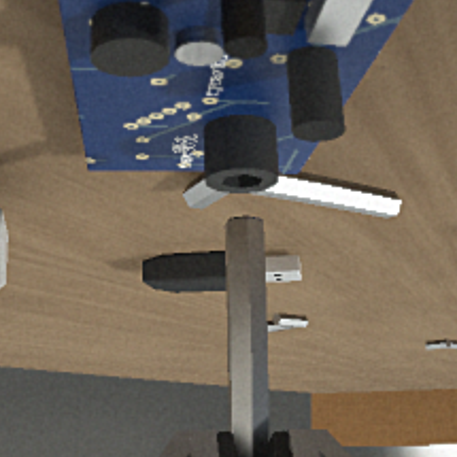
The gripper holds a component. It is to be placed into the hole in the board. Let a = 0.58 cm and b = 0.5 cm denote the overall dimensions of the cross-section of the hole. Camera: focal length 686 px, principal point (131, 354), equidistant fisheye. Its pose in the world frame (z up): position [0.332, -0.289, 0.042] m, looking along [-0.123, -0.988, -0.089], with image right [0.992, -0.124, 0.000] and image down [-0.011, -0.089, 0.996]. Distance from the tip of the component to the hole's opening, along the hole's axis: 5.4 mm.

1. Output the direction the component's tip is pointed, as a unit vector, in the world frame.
[0.00, 0.01, -1.00]
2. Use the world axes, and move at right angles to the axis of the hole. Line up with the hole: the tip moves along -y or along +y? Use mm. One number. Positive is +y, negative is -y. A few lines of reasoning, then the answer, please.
Move right ≈ 0.0 mm, along [1.00, 0.04, 0.00]
Move farther from the camera ≈ 0.0 mm, along [0.04, -1.00, 0.00]
y: 0.0 × 0.04 + 0.0 × -1.0 = 0.0 mm
Answer: 0.0
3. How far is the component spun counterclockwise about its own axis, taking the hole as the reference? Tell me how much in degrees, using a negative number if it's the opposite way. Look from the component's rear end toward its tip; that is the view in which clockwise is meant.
0
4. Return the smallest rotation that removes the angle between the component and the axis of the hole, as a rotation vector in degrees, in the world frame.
[-1, 0, 0]
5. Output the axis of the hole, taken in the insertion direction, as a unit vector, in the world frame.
[0.00, 0.00, -1.00]
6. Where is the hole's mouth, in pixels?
(242, 181)
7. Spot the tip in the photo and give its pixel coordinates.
(243, 220)
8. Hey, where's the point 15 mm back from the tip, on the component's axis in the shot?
(247, 336)
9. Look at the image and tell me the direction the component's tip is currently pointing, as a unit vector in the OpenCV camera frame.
[0.00, -1.00, 0.08]
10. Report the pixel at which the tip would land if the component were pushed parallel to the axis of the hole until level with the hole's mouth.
(242, 181)
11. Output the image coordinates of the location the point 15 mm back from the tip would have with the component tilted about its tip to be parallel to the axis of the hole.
(247, 336)
